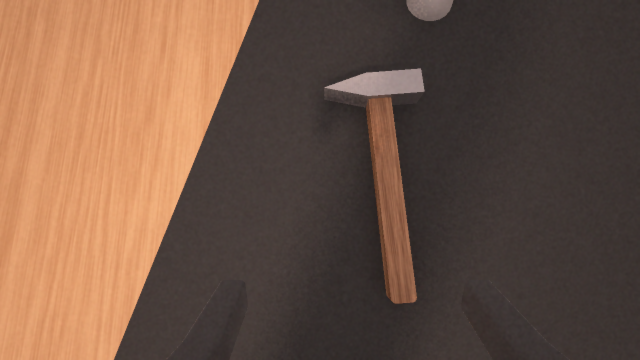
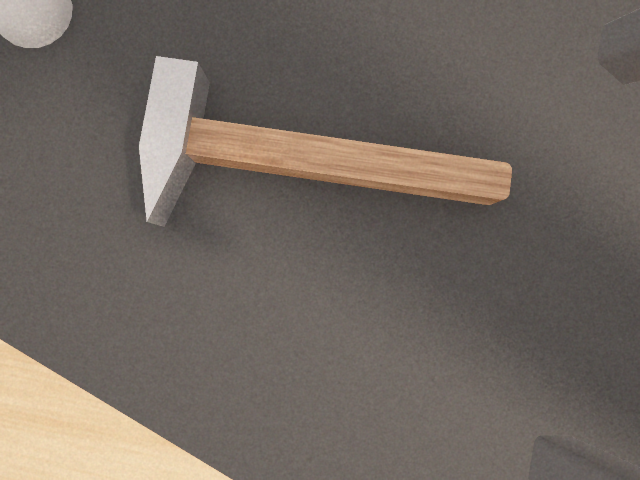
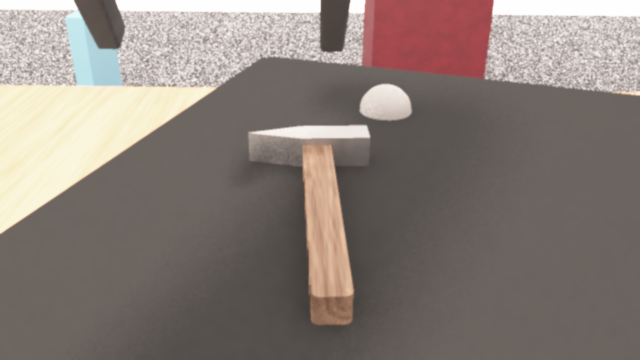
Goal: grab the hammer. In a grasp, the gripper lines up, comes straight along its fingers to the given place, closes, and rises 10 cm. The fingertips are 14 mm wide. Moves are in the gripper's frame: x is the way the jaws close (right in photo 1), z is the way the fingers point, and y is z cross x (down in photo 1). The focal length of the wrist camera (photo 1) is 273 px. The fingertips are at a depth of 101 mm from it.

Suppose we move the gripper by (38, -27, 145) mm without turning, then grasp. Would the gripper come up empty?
No

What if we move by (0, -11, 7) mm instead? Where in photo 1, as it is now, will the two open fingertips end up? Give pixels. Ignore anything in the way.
(248, 258) and (458, 257)

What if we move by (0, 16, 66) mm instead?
(278, 237) and (407, 237)
